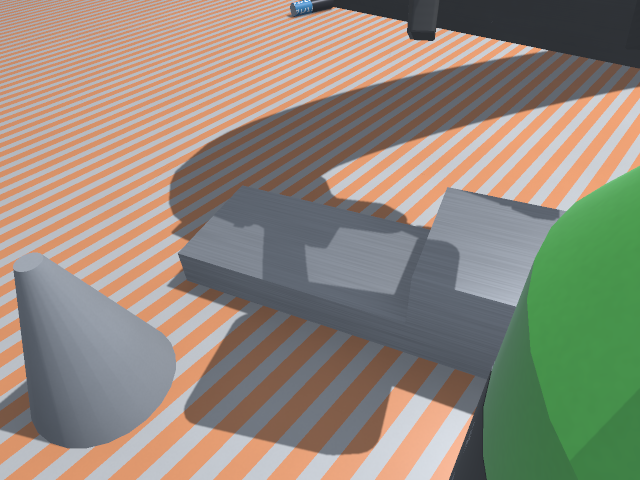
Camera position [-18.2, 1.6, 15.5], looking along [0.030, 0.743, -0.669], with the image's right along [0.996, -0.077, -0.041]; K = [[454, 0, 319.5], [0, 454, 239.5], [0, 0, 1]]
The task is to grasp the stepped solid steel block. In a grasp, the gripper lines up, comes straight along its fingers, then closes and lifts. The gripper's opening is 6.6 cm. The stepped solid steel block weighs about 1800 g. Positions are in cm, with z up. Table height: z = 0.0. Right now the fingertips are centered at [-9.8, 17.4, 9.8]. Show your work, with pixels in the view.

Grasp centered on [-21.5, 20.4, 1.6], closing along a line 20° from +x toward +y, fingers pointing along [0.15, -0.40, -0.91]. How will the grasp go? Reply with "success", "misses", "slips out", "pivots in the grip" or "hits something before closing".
Open fingertips: [173, 221] and [297, 184]
Their height above the table: 1.6 cm
Way in: clear.
The fingers overlap it by 0.5 cm from their tips.
They meet a corner or a slope.
That's too steep for friction to hold.
Answer: slips out
